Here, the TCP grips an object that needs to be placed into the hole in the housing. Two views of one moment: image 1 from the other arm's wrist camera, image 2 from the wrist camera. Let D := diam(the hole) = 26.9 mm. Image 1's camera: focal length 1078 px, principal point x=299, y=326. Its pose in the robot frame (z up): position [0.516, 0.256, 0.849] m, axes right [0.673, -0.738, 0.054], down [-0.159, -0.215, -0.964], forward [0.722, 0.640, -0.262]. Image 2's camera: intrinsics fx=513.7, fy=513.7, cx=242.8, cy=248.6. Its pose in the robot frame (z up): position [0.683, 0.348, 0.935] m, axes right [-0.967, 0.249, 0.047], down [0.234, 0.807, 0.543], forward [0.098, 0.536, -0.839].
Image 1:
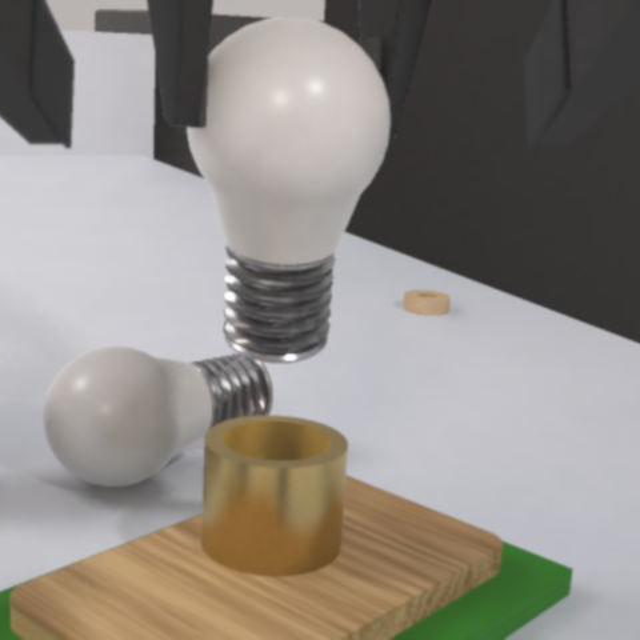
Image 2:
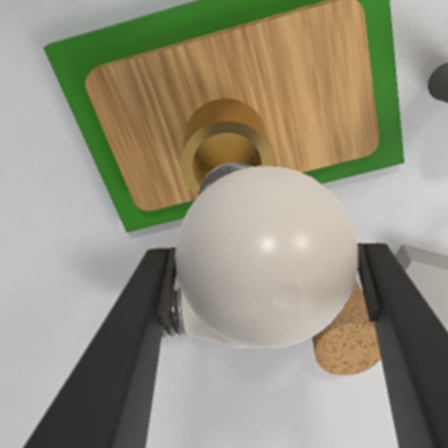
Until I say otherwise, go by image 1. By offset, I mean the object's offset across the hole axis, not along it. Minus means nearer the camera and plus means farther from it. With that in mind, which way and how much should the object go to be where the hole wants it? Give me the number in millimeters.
+0.9 mm
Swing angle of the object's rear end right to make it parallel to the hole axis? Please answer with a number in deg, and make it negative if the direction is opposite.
0
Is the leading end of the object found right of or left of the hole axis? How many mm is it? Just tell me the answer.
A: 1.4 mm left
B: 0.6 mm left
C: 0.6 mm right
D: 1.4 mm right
A
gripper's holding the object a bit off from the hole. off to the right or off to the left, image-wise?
to the left
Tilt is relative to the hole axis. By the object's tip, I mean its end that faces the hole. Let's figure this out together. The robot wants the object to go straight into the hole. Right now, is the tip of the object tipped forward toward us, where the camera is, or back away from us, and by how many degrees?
Back away from us, 13 degrees.
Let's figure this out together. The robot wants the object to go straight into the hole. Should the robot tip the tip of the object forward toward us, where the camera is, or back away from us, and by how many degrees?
Forward toward us, 13 degrees.
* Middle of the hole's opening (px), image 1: x=276, y=439
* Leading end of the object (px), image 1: x=275, y=338
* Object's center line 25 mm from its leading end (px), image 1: x=281, y=244
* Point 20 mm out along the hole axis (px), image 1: x=280, y=363
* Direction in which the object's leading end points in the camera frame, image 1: [-0.06, 0.88, 0.48]
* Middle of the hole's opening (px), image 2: x=227, y=166
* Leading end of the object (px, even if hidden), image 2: x=233, y=197
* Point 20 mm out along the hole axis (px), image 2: x=228, y=189
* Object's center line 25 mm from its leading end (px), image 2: x=246, y=220
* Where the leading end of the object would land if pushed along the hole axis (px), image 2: x=231, y=166
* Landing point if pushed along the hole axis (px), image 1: x=270, y=441
